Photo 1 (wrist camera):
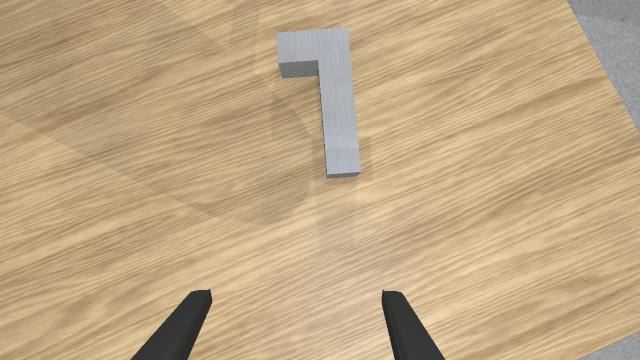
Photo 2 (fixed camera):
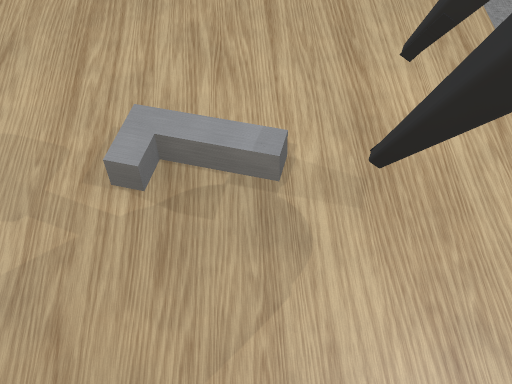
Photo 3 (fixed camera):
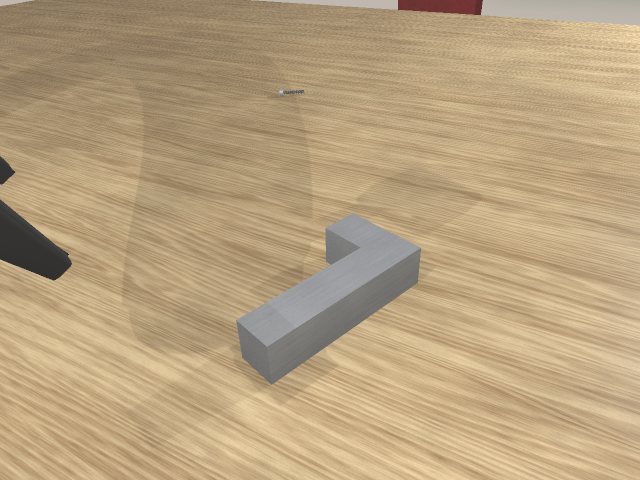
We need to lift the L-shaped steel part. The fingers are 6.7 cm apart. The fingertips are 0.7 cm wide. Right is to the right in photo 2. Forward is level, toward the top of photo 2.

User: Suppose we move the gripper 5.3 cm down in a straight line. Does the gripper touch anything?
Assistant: No.
